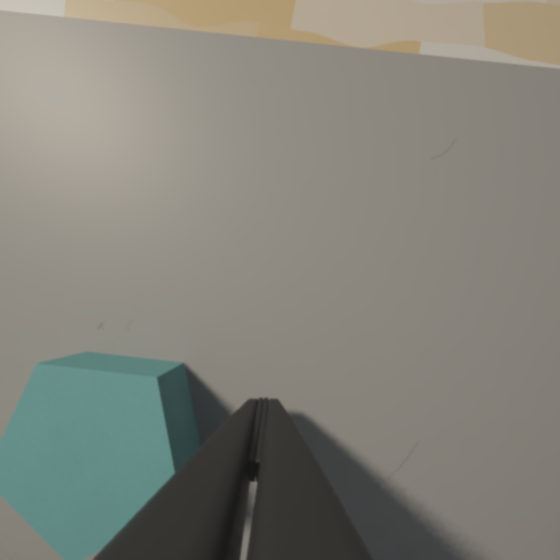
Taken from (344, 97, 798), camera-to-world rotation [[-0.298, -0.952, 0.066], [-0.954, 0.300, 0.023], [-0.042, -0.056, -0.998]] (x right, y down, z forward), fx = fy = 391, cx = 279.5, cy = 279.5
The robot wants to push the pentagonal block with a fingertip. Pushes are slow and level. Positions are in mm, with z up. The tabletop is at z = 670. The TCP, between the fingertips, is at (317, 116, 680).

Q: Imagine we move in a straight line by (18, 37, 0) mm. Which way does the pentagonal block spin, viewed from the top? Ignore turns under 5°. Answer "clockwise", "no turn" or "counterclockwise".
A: counterclockwise
